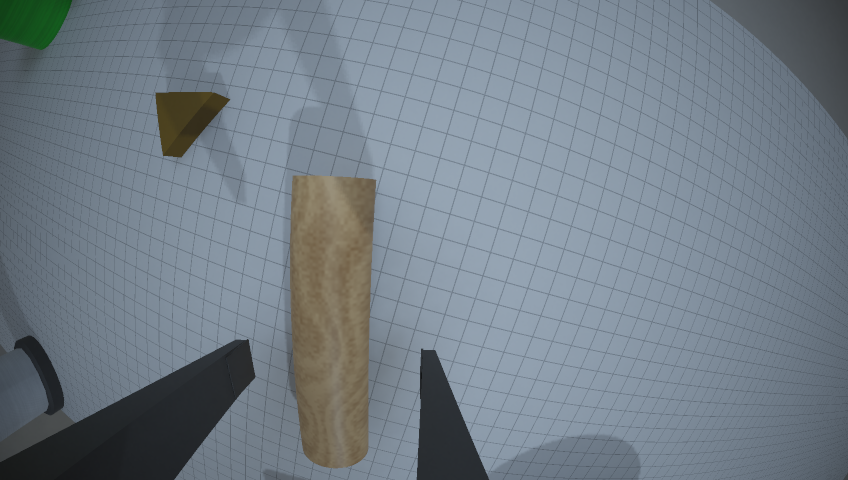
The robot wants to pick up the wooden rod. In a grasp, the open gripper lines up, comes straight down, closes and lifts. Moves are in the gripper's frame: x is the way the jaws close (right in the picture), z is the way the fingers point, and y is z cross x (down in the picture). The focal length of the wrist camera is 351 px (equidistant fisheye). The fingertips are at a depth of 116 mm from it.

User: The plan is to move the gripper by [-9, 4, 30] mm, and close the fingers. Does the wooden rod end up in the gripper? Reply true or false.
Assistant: false

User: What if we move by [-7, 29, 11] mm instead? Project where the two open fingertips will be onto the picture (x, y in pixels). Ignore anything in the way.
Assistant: [262, 404] and [406, 417]

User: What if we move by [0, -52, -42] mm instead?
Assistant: [154, 235] and [414, 232]
